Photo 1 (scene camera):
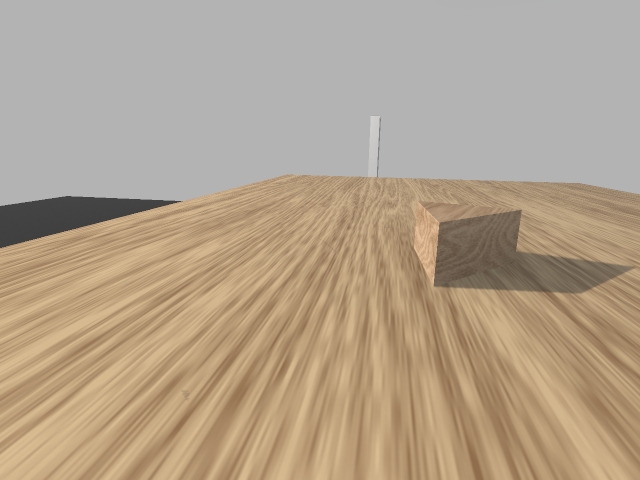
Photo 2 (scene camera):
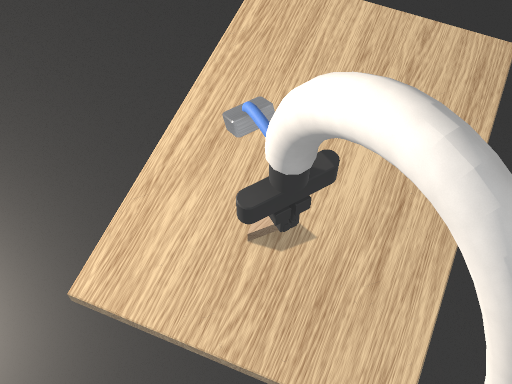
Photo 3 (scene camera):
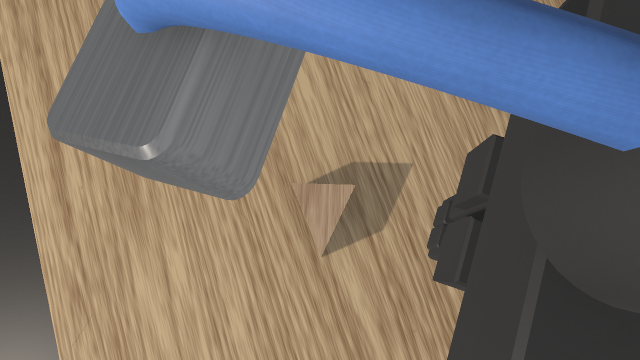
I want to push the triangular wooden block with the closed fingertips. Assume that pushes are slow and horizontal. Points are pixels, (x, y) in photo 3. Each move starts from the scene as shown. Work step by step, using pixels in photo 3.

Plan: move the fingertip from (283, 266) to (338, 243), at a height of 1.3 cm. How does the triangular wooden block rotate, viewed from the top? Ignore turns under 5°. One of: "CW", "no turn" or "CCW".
Center of mass: (322, 209)
Looking along the push, its line passes 2.8 cm right of the center of mass.
Pushing on the right turns it counterclockwise.
Answer: CCW

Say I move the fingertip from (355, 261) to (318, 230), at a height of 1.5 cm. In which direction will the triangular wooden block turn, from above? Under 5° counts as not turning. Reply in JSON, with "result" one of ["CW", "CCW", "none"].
Center of mass: (322, 209)
Looking along the push, its line passes 1.4 cm left of the center of mass.
Pushing on the left turns it clockwise.
Answer: {"result": "CW"}
